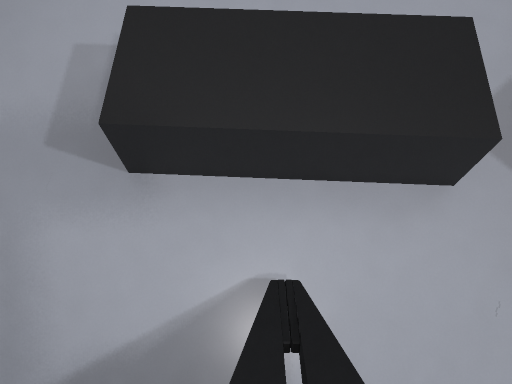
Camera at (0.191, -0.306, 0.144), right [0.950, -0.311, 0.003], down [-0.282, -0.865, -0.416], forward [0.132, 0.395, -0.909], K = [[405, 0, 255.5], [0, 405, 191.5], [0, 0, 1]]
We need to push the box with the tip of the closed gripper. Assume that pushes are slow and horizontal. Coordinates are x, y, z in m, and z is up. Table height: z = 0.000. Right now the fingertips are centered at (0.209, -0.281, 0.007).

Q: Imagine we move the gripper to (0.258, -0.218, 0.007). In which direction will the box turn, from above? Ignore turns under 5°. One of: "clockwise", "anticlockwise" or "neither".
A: anticlockwise
